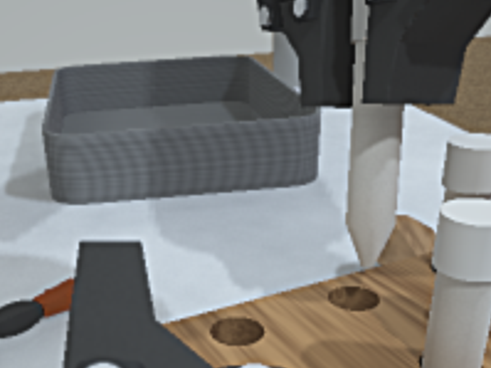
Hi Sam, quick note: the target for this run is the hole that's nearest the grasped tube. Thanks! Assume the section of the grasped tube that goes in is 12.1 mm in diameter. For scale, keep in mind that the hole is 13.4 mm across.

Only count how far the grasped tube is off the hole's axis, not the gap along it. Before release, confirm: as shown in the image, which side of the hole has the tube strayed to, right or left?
Right
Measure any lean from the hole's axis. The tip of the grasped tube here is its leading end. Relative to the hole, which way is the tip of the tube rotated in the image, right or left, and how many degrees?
Right, 2 degrees
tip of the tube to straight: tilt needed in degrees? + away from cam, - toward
+16°
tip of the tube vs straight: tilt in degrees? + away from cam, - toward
-16°
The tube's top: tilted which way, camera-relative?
Away from the camera.
